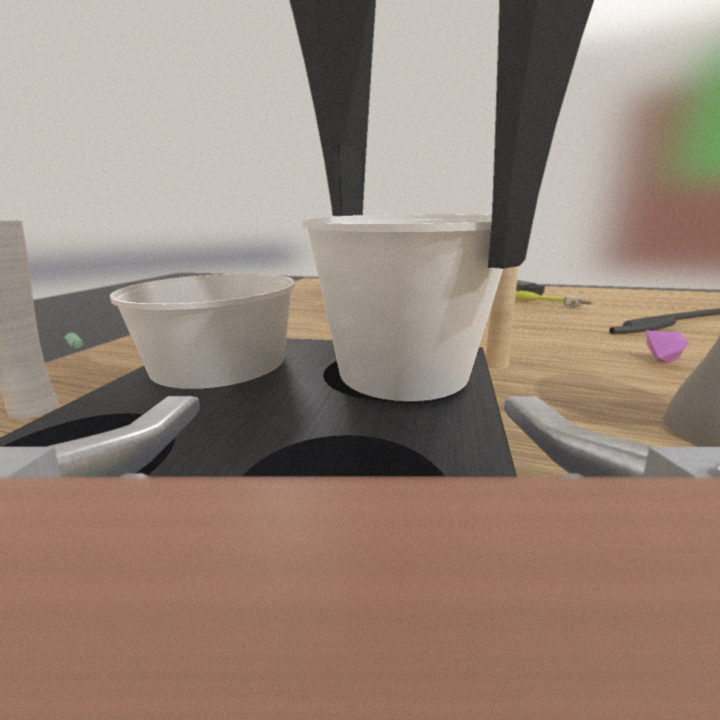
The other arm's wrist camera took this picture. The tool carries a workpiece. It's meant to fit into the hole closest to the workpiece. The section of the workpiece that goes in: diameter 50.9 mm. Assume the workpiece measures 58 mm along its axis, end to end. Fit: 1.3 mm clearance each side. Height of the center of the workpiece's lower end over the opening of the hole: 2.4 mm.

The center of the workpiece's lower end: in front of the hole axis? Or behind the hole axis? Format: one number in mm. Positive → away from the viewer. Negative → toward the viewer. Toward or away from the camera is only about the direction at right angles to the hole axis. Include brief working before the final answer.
Bottom at [403, 370], hole at [387, 372]
Gap along the axis ≈ 2.4 mm
Pushed straight in, it lands at [403, 376]
Its miss has a component of 3.9 px toward the viewer
Scale that way ≈ 0.93 px/mm
Offset = 3.9 / 0.93 = 4.2 mm
Answer: -4.2
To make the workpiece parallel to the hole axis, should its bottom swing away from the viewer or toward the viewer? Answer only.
toward
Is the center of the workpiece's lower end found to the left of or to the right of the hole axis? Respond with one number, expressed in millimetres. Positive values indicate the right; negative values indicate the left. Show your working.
Bottom at [403, 370], hole at [387, 372]
Gap along the axis ≈ 2.4 mm
Pushed straight in, it lands at [403, 376]
Its miss has a component of 16.0 px to the right
Scale that way ≈ 2.45 px/mm
Offset = 16.0 / 2.45 = 6.5 mm
Answer: +6.5
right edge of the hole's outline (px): [452, 373]
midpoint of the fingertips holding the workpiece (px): [411, 257]
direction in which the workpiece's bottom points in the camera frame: [0.02, 0.93, 0.37]
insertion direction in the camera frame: [0.02, 0.94, 0.34]
